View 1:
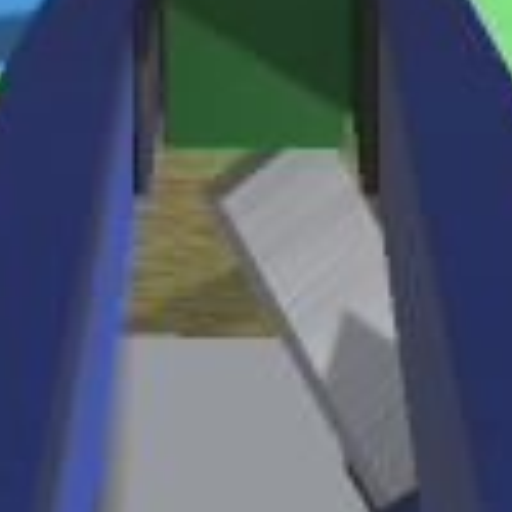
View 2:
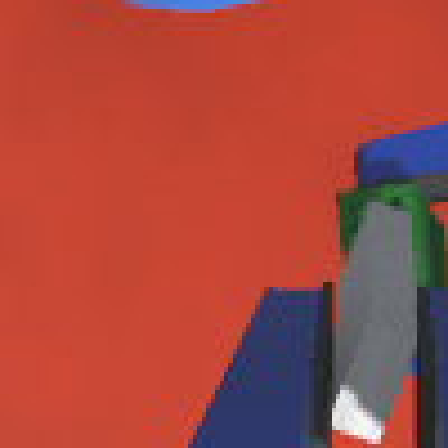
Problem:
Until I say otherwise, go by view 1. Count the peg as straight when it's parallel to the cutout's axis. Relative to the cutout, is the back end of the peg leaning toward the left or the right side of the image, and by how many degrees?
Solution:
Toward the right side, 29 degrees

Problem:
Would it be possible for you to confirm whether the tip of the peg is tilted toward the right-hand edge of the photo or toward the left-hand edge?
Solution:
It is tilted toward the left-hand edge.

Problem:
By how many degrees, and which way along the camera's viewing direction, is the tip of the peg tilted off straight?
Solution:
6° away from the camera

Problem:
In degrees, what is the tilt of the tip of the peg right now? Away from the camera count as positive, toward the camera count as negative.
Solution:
+6°
